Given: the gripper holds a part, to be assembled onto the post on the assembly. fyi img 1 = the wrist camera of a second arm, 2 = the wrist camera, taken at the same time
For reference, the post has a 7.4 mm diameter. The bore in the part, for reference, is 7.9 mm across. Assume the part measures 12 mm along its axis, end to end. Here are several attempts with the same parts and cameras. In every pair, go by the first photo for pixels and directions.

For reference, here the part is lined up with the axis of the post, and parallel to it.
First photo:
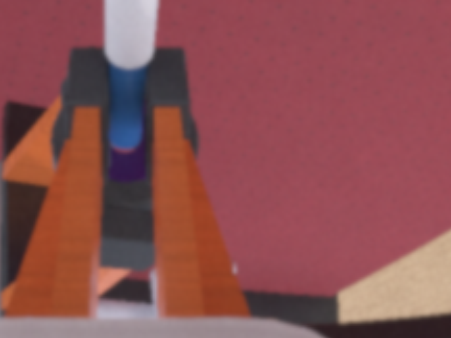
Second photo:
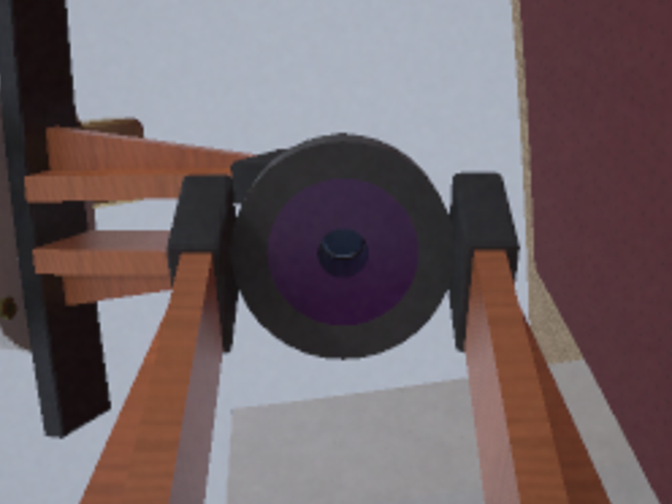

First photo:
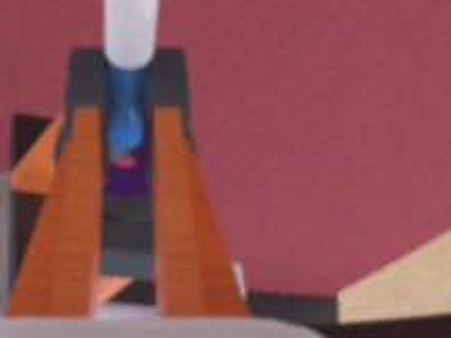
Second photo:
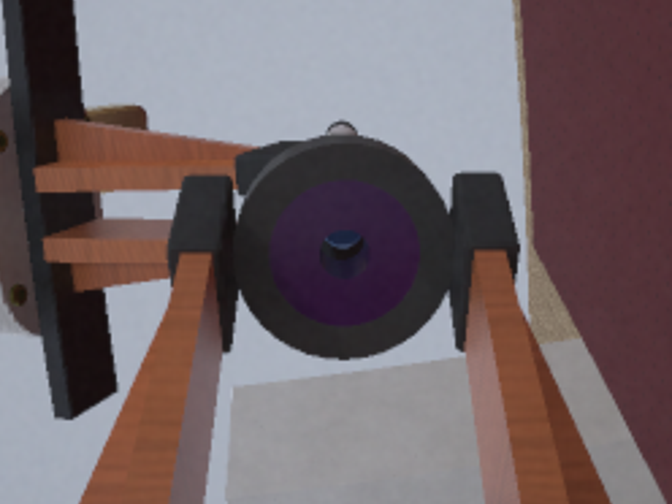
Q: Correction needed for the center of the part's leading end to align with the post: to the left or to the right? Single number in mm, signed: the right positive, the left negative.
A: -0.2
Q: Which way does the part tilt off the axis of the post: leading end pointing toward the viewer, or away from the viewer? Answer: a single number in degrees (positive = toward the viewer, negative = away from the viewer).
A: 3
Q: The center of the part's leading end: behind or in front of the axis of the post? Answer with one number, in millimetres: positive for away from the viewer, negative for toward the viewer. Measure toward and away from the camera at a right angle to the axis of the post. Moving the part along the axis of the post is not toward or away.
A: -0.1
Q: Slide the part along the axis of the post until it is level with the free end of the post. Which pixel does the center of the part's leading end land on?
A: (126, 137)

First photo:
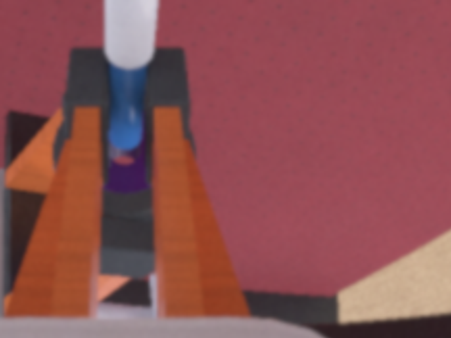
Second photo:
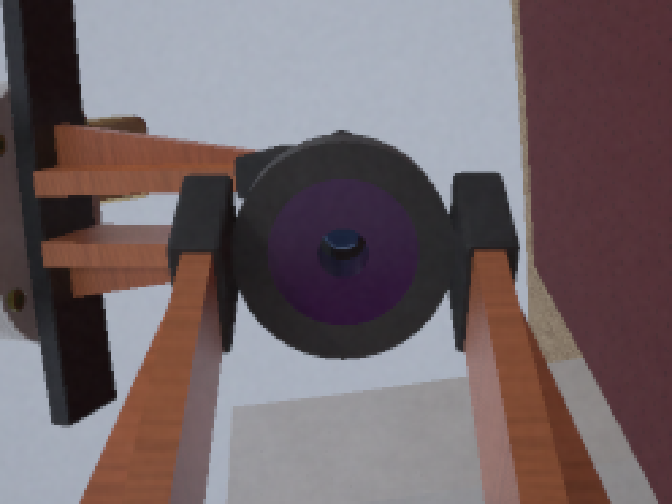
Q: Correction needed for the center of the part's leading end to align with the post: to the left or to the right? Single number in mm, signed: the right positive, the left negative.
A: 0.0
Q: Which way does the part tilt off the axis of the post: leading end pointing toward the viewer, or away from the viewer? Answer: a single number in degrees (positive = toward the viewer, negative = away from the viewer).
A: 0
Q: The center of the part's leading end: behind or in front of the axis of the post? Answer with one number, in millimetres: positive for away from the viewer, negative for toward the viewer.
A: 0.1
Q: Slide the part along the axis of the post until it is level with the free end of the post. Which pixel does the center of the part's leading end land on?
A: (125, 136)

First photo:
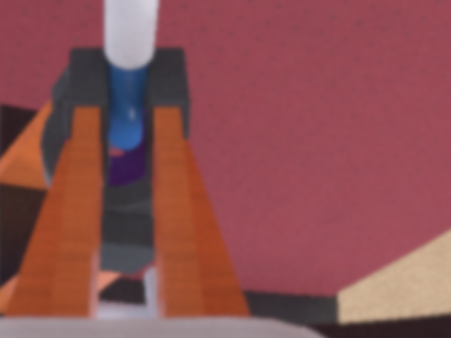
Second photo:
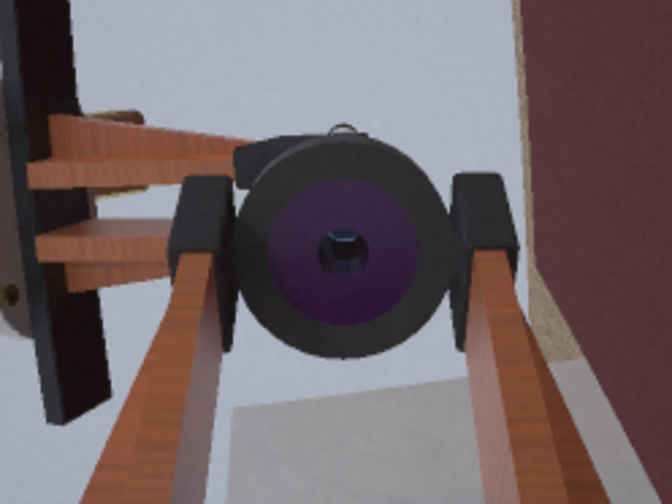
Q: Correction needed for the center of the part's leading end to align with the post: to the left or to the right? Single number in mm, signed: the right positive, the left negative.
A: 2.5
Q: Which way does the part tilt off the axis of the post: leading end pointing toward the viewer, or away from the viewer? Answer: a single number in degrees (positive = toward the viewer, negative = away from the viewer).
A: 0
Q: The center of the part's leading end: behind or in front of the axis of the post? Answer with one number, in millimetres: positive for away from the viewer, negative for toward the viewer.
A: -0.5
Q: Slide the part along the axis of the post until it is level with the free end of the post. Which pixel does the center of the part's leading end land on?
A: (114, 138)

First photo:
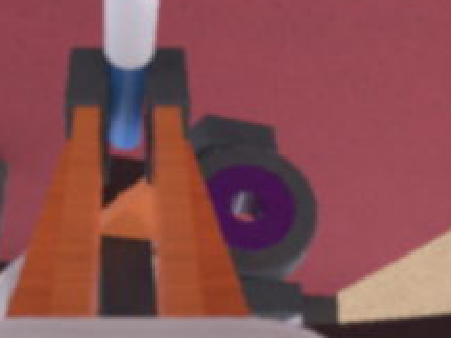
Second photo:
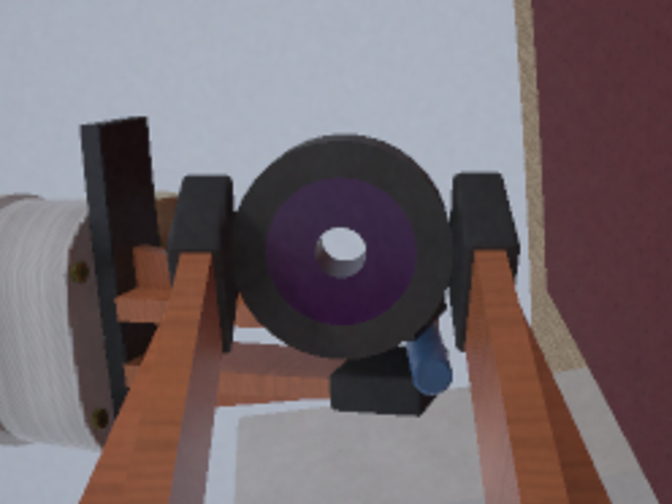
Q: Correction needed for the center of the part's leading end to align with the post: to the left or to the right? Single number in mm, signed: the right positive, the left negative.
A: -31.7
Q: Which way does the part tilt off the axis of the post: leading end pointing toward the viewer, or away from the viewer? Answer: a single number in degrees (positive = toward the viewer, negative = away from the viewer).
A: -3
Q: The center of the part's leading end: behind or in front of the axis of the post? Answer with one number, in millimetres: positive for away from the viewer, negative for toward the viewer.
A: -6.9
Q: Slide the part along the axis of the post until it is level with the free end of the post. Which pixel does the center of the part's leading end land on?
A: (254, 191)
